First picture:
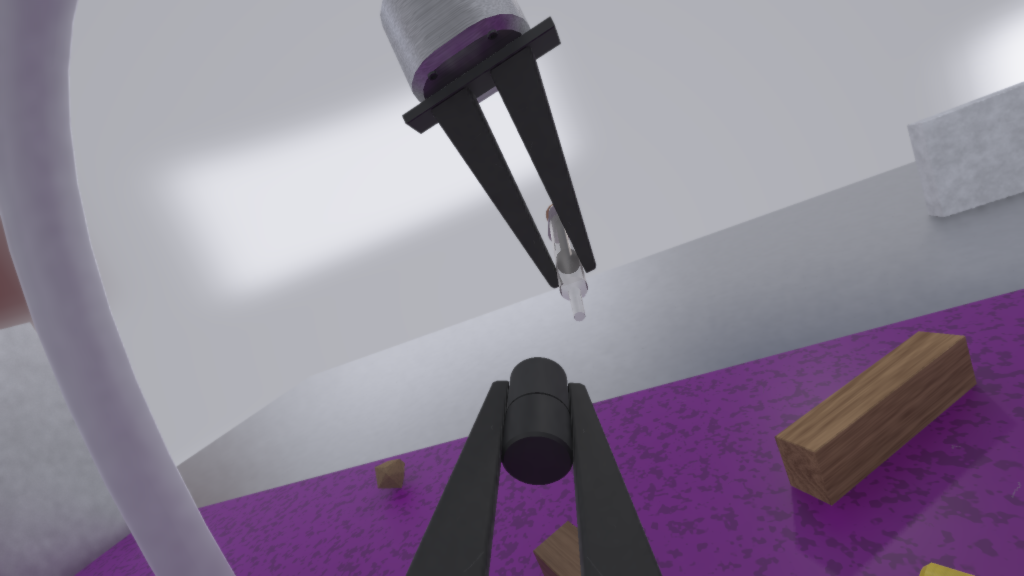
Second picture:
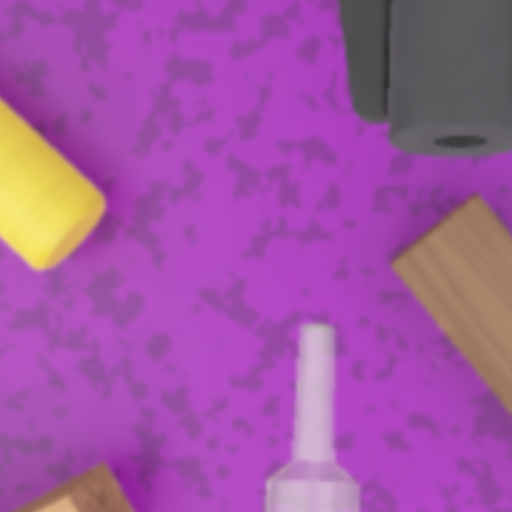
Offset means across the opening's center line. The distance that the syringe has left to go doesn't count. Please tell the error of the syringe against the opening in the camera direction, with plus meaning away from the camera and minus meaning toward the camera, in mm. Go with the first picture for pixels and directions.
-10.5 mm

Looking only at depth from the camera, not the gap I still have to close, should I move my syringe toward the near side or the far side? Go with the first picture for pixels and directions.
Toward the far side.

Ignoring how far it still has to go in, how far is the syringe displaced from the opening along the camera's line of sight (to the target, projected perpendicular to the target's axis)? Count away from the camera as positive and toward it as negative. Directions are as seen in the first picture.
-10.5 mm

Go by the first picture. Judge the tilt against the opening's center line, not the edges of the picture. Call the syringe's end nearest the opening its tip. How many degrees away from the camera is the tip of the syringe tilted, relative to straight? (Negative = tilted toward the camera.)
6°

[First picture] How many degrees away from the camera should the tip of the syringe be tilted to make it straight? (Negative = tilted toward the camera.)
-6°

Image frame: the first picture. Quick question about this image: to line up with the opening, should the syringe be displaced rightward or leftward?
It should be displaced leftward.

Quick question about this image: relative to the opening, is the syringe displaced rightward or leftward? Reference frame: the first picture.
It's displaced rightward.

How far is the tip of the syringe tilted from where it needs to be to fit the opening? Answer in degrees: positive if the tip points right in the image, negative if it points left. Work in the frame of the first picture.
+3°
